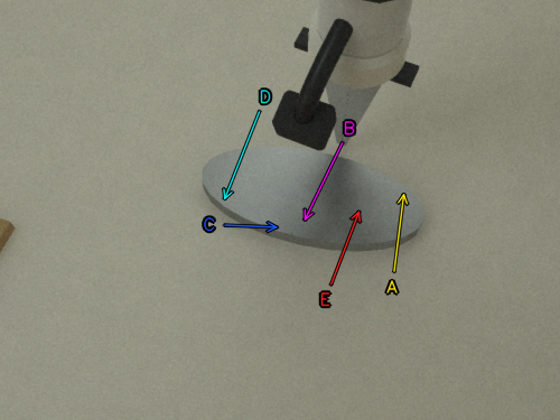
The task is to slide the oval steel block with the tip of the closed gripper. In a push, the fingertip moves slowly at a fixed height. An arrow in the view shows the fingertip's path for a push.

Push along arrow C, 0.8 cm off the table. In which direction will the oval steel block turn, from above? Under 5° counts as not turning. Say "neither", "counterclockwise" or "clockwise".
neither
